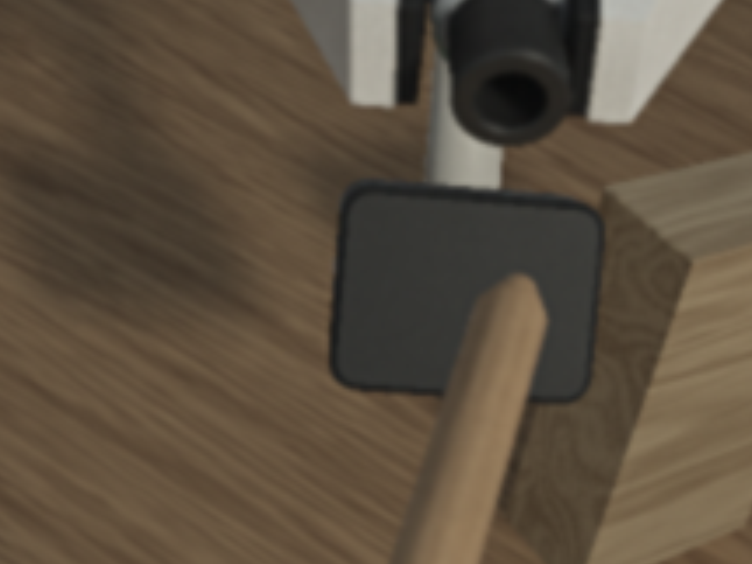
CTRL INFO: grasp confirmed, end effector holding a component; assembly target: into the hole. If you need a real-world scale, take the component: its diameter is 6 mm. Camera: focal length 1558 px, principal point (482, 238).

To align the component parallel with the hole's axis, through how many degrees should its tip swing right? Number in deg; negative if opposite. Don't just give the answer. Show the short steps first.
Tip at (519, 285)
20 mm back along its center line: (461, 475)
If it were straight, that would be at (537, 477)
The difference has a component of 76.2 px left
At about 13.84 px/mm, that's 76.2 / 13.84 = 5.5 mm
Its back end leans asin(5.5 / 20) = 16° that way, so its tip points right
Final answer: -16
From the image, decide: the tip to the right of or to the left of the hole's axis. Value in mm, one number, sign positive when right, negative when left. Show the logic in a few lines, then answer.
Tip at (519, 285), hole at (510, 102)
Gap along the axis ≈ 26.3 mm
Pushed straight in, it lands at (501, 91)
Its miss has a component of 8.2 px left
Scale that way ≈ 10.6 px/mm
Offset = 8.2 / 10.6 = 0.8 mm
Final answer: -0.8
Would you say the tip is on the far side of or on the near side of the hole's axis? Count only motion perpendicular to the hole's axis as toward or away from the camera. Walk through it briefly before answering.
Tip at (519, 285), hole at (510, 102)
Gap along the axis ≈ 26.3 mm
Pushed straight in, it lands at (501, 91)
Its miss has a component of 11.7 px to the near side
Scale that way ≈ 8.52 px/mm
Offset = 11.7 / 8.52 = 1.4 mm
Final answer: near side
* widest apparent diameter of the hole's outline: 72 px
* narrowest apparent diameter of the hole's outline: 57 px
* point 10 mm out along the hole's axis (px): (517, 169)
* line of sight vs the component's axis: 46°
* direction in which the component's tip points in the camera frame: [0.23, -0.67, 0.71]
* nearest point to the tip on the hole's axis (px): (530, 296)
